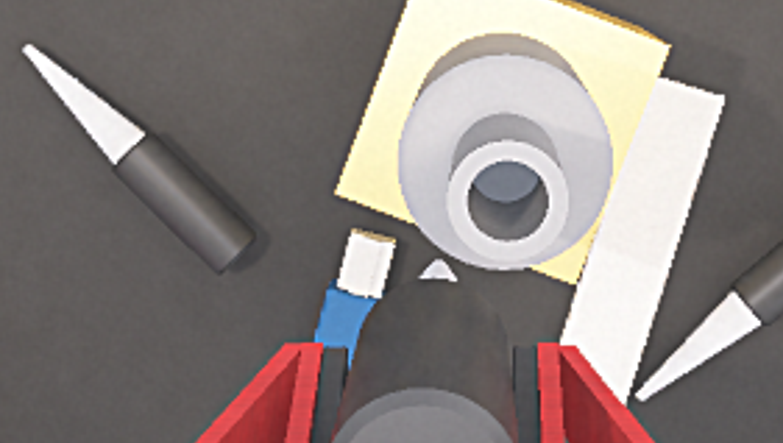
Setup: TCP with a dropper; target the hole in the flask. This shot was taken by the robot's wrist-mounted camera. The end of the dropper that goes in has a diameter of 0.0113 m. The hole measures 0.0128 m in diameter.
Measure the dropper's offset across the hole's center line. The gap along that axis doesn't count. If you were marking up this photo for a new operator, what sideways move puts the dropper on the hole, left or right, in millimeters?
Right, 9 mm

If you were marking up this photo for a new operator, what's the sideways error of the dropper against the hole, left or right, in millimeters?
Left, 9 mm

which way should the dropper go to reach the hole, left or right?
right

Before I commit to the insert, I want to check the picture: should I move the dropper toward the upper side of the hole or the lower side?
Move it toward the lower side in the picture.

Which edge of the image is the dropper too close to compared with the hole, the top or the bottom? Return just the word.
top

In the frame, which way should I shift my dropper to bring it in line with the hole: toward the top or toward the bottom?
bottom
